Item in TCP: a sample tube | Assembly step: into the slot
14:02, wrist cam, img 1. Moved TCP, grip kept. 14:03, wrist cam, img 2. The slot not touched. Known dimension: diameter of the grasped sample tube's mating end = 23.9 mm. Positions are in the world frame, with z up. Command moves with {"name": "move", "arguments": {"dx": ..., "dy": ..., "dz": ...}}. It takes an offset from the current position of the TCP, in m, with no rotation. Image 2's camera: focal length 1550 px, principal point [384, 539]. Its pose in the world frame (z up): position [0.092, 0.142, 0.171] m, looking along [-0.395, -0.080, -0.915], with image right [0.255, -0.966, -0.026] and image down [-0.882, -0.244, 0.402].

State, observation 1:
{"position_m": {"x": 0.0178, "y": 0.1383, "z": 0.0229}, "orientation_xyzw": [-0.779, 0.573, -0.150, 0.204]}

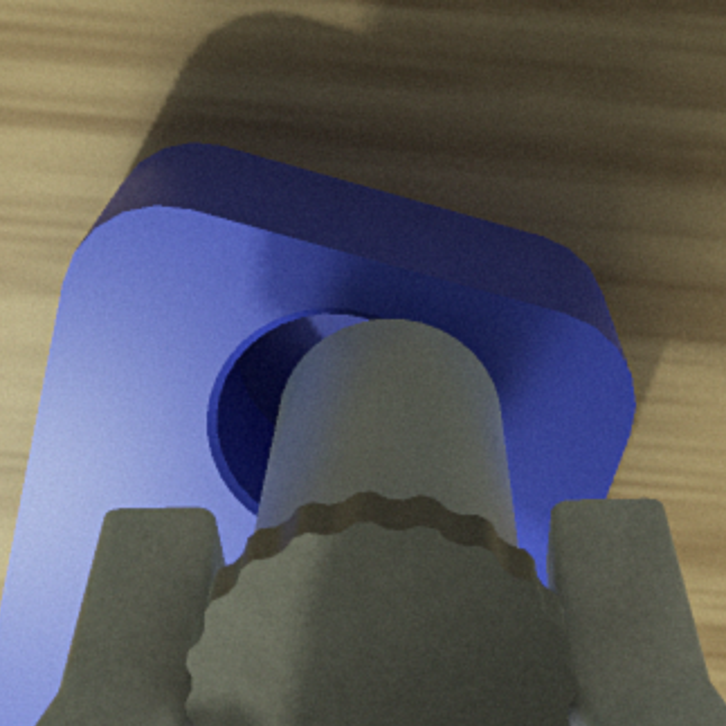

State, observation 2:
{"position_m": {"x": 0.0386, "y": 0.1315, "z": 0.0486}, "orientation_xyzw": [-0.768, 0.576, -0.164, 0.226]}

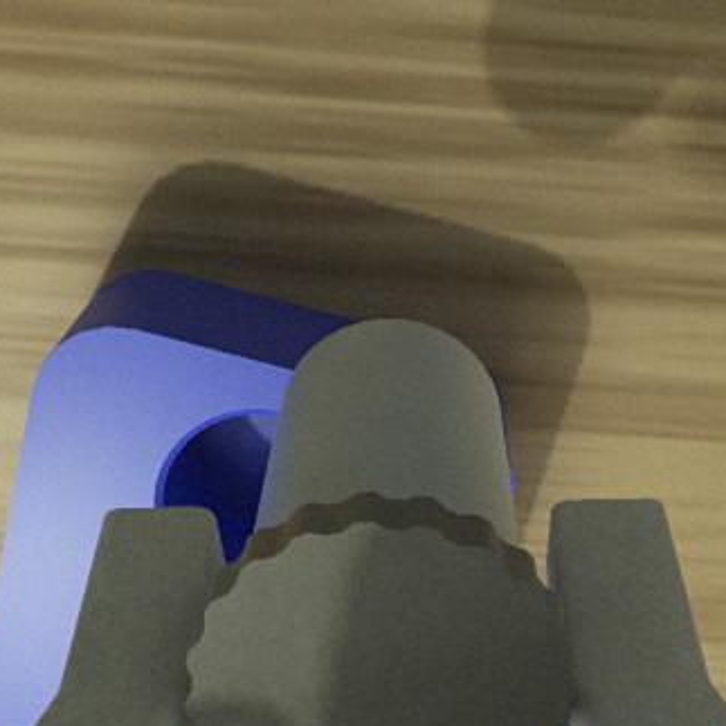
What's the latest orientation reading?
[-0.768, 0.576, -0.164, 0.226]

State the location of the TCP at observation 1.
{"x": 0.0178, "y": 0.1383, "z": 0.0229}

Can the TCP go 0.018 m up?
{"name": "move", "arguments": {"dx": 0.0000, "dy": 0.0000, "dz": 0.0180}}
